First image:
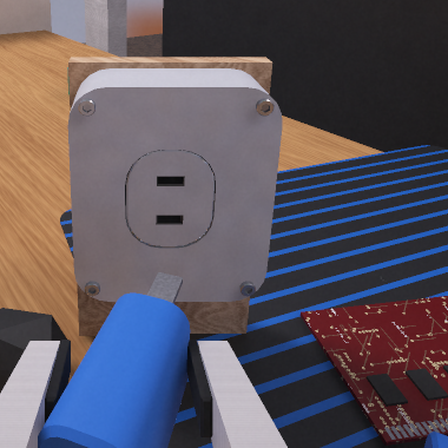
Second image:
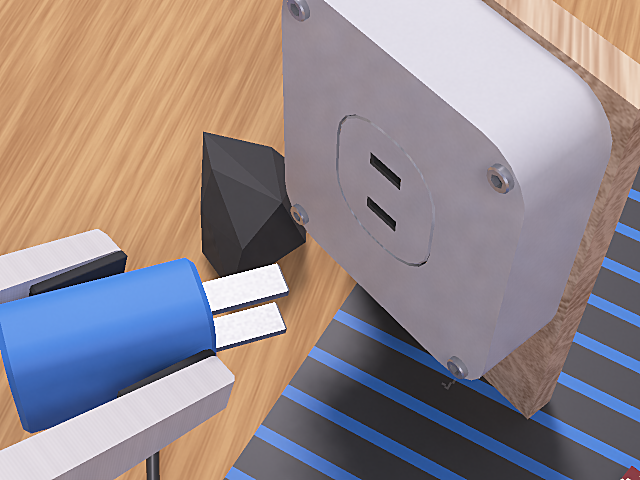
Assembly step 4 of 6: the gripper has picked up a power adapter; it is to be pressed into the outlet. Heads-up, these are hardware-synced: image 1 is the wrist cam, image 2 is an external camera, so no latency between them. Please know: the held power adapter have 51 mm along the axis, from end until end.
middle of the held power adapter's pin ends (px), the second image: [283, 298]

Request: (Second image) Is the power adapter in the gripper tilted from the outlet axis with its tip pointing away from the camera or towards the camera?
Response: towards

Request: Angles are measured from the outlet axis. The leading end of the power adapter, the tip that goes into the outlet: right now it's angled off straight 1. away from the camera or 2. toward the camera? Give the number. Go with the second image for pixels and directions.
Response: 2
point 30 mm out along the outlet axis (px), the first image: [181, 268]
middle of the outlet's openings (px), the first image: [170, 200]
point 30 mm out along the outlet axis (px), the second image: [253, 282]

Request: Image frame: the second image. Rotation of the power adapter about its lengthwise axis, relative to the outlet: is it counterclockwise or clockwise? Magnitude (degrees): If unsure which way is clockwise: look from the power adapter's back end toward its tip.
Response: 0 degrees

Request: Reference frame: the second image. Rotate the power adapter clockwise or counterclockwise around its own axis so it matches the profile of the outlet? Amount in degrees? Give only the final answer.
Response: 0 degrees
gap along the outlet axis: 22.4 mm
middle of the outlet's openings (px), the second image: [383, 193]
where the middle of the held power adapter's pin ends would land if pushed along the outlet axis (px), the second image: [373, 235]
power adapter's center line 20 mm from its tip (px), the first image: [145, 356]

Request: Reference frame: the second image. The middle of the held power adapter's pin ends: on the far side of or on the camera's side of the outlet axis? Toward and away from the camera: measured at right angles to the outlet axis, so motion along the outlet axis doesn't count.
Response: far side
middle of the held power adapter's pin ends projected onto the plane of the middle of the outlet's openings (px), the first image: [163, 244]
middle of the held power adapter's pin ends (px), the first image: [170, 298]

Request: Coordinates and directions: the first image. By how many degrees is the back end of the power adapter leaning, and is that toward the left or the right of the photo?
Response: 20°, toward the left.

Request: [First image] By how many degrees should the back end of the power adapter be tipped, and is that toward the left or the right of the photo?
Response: 20°, toward the right.
